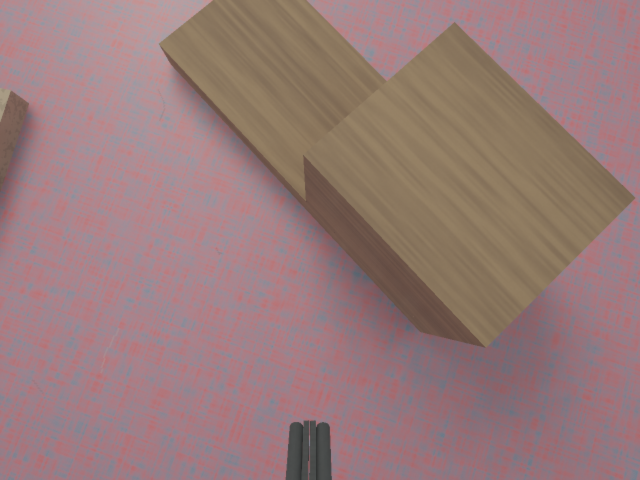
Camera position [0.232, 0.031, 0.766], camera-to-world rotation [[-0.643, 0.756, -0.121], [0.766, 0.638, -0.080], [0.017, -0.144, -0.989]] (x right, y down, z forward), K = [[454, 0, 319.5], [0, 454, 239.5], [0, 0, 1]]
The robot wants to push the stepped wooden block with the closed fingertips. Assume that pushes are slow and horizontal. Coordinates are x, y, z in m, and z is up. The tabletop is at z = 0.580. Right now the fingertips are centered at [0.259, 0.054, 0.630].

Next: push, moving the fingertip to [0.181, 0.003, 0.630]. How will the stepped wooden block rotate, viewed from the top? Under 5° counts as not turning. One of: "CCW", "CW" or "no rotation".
CW

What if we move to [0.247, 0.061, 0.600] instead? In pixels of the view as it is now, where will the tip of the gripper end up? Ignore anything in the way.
[348, 395]

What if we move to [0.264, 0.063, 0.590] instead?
[321, 429]

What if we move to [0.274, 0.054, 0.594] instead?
[284, 436]

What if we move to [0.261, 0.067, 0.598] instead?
[336, 438]

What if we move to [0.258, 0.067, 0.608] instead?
[343, 437]

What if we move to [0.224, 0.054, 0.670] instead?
[418, 348]

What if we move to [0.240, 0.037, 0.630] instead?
[308, 339]
